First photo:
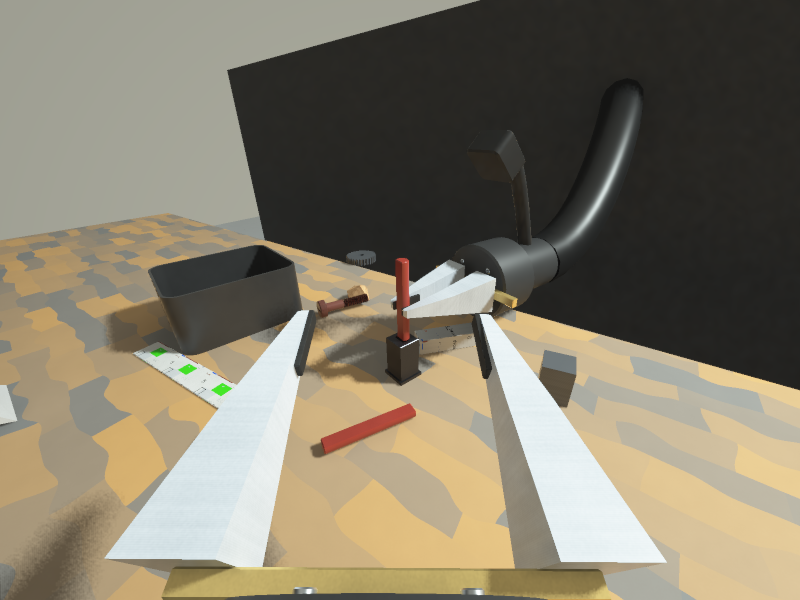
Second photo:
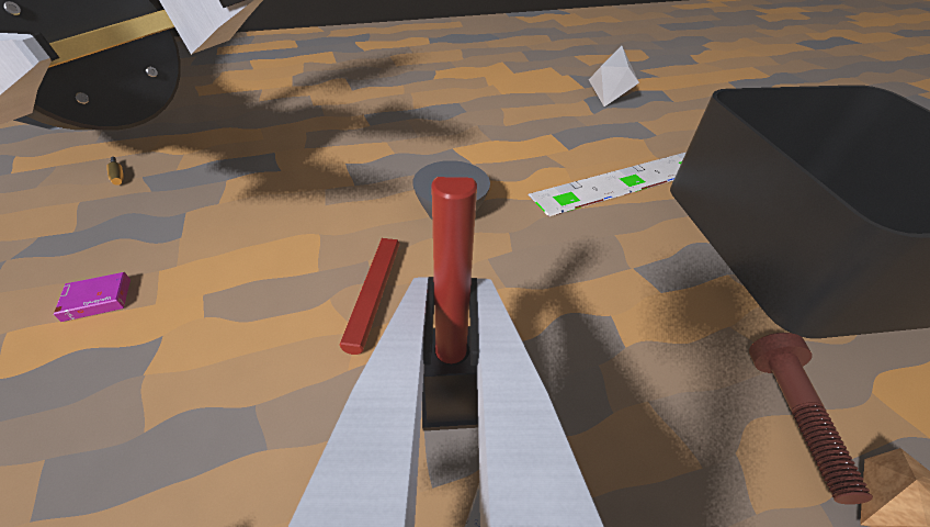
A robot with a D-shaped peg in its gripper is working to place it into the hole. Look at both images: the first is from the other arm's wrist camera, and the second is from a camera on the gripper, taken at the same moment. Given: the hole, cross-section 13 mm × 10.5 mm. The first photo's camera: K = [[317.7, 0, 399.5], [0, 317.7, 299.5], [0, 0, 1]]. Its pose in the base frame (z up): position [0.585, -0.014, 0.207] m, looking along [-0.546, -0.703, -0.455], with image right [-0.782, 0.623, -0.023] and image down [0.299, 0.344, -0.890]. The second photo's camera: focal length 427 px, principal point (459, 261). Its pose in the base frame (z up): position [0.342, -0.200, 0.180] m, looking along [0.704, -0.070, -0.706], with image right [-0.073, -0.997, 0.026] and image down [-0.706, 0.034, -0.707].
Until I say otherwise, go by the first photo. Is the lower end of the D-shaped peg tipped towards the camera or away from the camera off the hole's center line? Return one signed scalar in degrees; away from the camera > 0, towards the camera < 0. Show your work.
If it were straight, the D-shaped peg would be seen about 56° from end-on
It's seen about 56° from end-on
Its rear end leans 56 - 56 = 0°
Final answer: 0
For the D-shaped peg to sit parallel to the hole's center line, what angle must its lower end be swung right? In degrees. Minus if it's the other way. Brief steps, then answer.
Lower end at (403, 337)
50 mm back along its center line: (402, 289)
If it were straight, that would be at (402, 289)
The difference has a component of 0.0 px right
At about 1.17 px/mm, that's 0.0 / 1.17 = 0.0 mm
Its rear end leans asin(0.0 / 50) = 0° that way
Final answer: 0
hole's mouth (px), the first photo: (402, 338)
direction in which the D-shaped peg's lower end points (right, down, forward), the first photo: [0.02, 0.89, 0.46]
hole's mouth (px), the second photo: (452, 349)
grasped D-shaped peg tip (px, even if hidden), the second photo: (451, 351)
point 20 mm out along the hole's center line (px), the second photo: (452, 316)
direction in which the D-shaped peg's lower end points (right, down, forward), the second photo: [-0.03, 0.71, 0.71]
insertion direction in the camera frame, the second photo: [-0.03, 0.71, 0.71]
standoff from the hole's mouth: 0.2 mm
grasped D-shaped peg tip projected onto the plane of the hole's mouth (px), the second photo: (451, 351)
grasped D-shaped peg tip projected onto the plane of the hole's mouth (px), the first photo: (403, 338)
